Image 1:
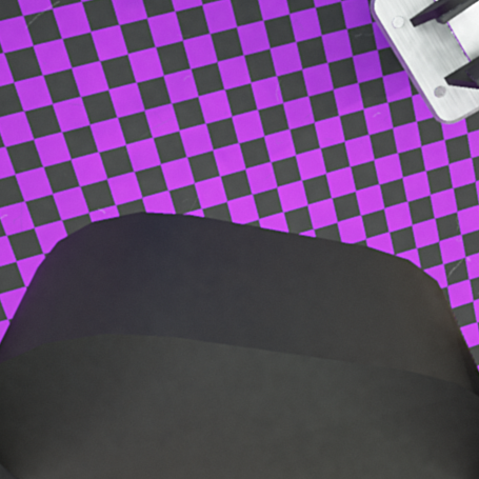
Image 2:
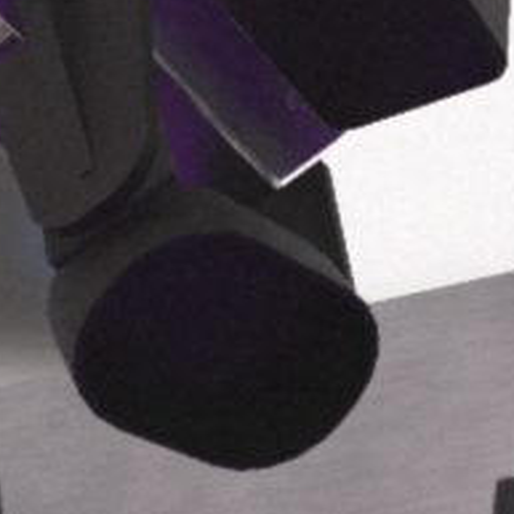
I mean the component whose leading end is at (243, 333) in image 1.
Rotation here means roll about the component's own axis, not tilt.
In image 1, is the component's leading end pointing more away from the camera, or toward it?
away
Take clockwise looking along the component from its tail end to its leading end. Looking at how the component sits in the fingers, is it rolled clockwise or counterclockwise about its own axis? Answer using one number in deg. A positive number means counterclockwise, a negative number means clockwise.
-13
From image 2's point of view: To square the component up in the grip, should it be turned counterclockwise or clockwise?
clockwise
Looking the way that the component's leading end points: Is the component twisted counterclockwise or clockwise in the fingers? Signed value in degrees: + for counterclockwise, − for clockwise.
-13
